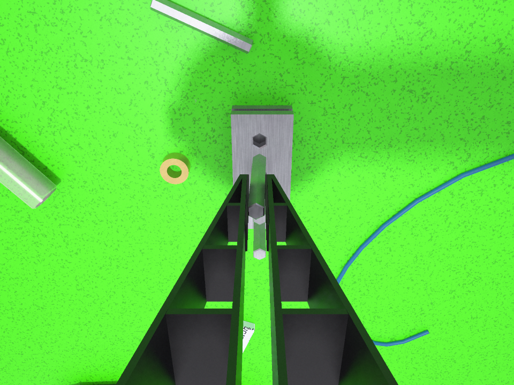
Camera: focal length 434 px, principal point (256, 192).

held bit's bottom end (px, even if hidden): (259, 160)
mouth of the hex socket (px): (259, 141)
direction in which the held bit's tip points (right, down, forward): [0.03, -0.45, 0.89]
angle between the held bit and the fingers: 4°
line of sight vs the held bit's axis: 22°
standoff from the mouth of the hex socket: 23 mm
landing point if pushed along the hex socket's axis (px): (259, 141)
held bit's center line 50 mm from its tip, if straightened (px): (260, 216)

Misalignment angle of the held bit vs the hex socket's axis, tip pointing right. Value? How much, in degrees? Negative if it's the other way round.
+2

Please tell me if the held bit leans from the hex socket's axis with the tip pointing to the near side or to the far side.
far side

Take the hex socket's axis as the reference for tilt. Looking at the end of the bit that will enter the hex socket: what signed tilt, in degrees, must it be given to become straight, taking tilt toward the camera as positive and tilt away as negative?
3°
